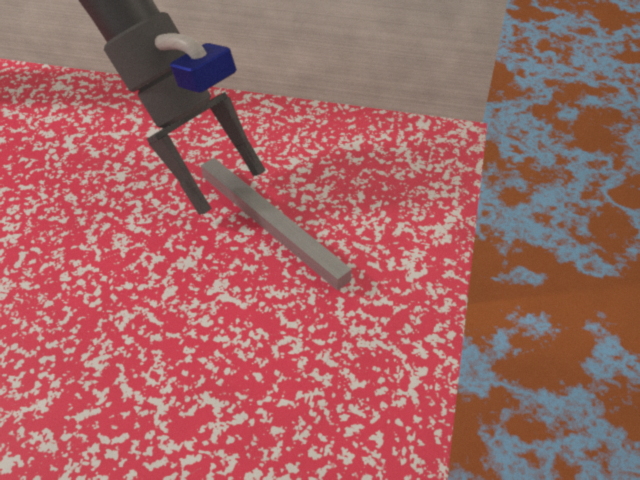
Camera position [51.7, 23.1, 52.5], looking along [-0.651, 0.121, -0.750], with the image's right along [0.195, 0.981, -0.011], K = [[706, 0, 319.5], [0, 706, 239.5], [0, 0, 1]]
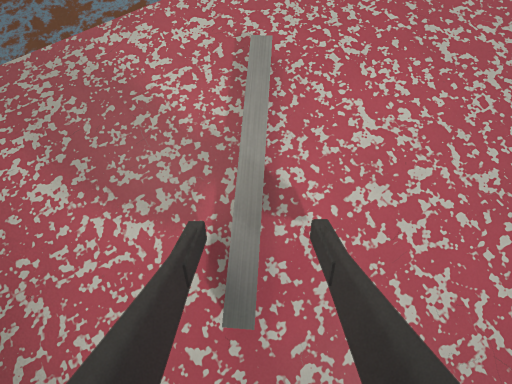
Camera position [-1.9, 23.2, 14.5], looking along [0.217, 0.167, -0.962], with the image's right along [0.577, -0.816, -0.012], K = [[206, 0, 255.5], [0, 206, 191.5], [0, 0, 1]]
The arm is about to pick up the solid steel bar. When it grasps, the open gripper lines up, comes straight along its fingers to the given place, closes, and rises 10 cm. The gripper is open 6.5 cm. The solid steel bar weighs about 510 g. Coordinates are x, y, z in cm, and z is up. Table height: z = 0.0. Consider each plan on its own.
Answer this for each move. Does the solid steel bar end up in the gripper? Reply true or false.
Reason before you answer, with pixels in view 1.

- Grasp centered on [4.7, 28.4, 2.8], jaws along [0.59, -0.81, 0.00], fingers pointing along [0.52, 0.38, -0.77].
Open fingertips: [260, 234] and [307, 198]
Their height above the table: 2.8 cm
Way in: clear.
Between the pads: nothing. They close 0.9 cm short of it.
Answer: false

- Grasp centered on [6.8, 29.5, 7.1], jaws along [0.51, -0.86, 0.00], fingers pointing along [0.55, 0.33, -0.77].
Open fingertips: [270, 215] and [324, 180]
Their height above the table: 7.1 cm
Way in: clear.
Between the pads: nothing. They close 6.5 cm short of it.
Answer: false

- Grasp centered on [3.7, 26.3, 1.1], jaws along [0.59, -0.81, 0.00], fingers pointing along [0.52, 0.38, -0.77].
Open fingertips: [239, 241] and [286, 205]
Their height above the table: 1.1 cm
Way in: clear.
The fingers overlap it by 1.4 cm from their tips.
Width at the pads: 1.7 cm
Once gripped, the pads press on it head-on.
Weight: about 510 g
Center of mass: [271, 219]
The pads can hold that.
Answer: true

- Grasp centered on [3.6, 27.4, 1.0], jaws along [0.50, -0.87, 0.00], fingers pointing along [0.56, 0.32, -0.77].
Open fingertips: [247, 237] and [298, 205]
Their height above the table: 1.0 cm
Way in: clear.
The fingers overlap it by 1.4 cm from their tips.
Width at the pads: 1.7 cm
Once gripped, the pads press on it head-on.
Weight: about 510 g
Center of mass: [271, 219]
The pads can hold that.
Answer: true

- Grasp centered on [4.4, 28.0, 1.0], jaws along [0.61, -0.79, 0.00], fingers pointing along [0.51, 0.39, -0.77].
Open fingertips: [258, 244] and [303, 208]
Their height above the table: 1.0 cm
Way in: clear.
The fingers overlap it by 1.4 cm from their tips.
Width at the pads: 1.9 cm
Once gripped, the pads press on it about 5° from head-on.
Weight: about 510 g
Center of mass: [271, 219]
The pads can hold that.
Answer: true

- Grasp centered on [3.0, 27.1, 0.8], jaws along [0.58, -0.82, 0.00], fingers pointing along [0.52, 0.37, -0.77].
Open fingertips: [245, 236] and [292, 201]
Their height above the table: 0.8 cm
Way in: clear.
The fingers overlap it by 1.7 cm from their tips.
Width at the pads: 1.8 cm
Once gripped, the pads press on it head-on.
Weight: about 510 g
Center of mass: [271, 219]
The pads can hold that.
Answer: true
